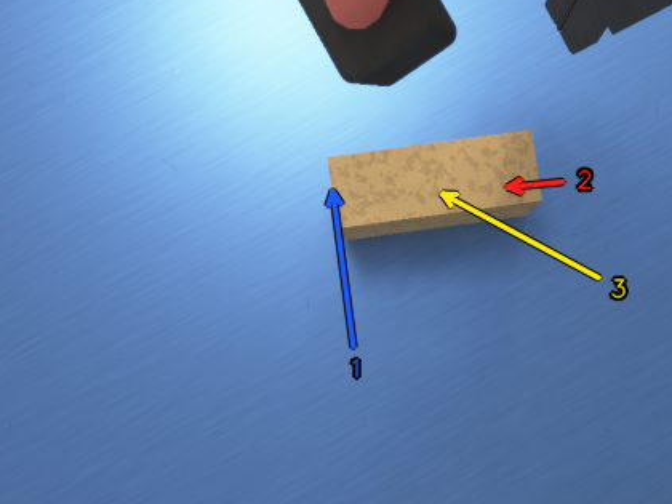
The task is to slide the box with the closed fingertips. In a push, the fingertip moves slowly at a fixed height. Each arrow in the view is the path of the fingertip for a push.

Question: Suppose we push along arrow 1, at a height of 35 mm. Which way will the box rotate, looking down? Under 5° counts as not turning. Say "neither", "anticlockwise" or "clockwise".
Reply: clockwise

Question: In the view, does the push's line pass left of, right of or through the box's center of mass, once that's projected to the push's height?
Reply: Left of it

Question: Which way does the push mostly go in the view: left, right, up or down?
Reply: up
